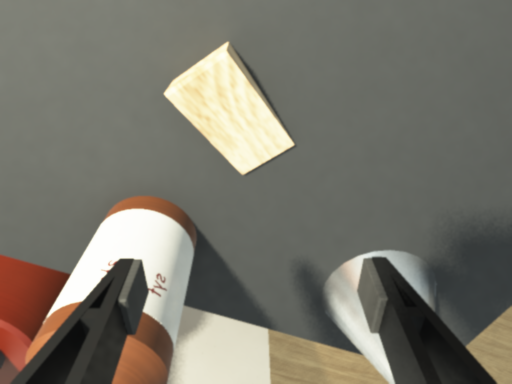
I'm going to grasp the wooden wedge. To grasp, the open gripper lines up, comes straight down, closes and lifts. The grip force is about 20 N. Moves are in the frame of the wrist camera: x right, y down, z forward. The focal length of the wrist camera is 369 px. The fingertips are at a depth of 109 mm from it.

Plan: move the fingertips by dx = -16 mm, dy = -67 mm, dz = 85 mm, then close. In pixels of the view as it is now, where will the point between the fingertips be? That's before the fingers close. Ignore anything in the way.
(223, 110)

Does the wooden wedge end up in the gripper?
Yes

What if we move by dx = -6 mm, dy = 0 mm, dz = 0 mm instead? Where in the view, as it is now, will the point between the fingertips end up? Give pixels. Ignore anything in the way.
(233, 274)

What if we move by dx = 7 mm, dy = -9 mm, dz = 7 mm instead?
(276, 241)

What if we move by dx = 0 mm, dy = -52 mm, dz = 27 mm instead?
(253, 117)

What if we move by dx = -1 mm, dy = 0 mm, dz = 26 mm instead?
(250, 259)
